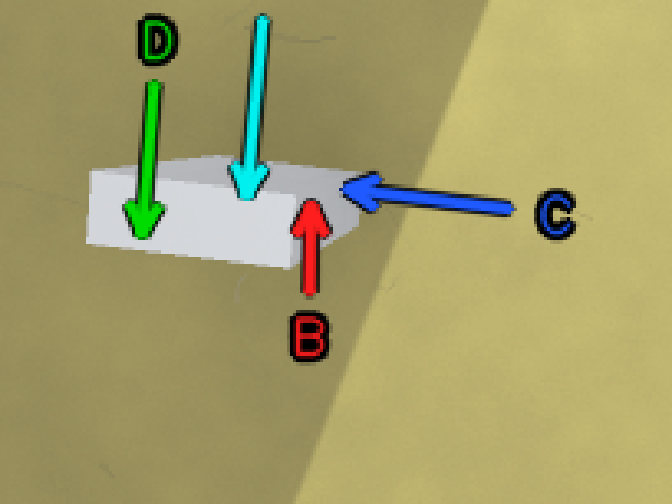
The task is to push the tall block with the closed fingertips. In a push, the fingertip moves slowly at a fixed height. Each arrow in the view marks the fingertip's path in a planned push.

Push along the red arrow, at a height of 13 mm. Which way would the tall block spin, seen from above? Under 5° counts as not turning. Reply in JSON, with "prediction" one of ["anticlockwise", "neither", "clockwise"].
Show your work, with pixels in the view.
The push goes from (309, 290) to (311, 206).
In the view, it goes mostly up.
The center of mass is at (247, 202). Projected to the push's height, it's at (275, 194).
The push's line passes right of the center of mass.
Pushing up, right of the center of mass, turns it counterclockwise.
Answer: {"prediction": "anticlockwise"}
